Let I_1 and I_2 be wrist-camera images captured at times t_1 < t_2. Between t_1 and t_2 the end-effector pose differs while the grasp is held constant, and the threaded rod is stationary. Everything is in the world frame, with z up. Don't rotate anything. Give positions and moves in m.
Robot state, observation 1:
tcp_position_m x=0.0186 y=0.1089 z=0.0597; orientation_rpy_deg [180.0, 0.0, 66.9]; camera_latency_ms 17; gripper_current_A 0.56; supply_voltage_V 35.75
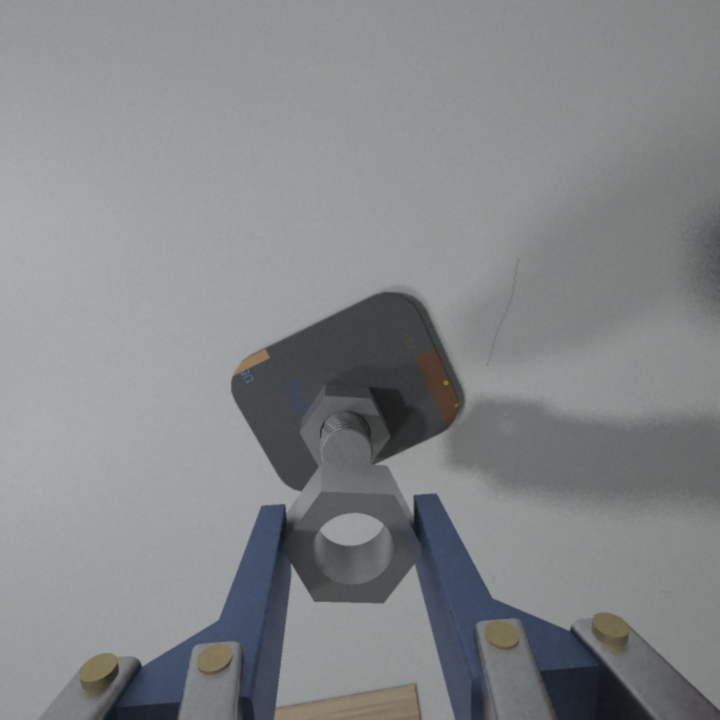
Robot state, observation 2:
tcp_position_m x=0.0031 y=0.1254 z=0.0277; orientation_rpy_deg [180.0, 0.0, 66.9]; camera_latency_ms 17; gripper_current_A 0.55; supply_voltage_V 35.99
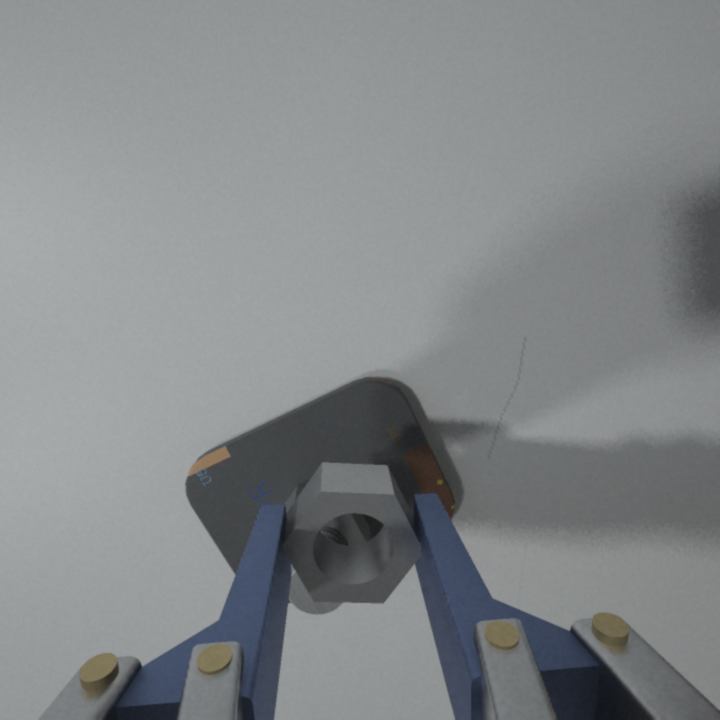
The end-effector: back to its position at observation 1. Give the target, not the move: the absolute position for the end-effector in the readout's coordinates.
x=0.0186 y=0.1089 z=0.0597

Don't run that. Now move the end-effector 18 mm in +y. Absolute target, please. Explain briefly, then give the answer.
Now at x=0.0031 y=0.1254 z=0.0277
Move by x=0.0000 y=0.0180 z=0.0000
x: 0.0031 + 0.0000 = 0.0031
y: 0.1254 + 0.0180 = 0.1434
z: 0.0277 + 0.0000 = 0.0277
=> x=0.0031 y=0.1434 z=0.0277
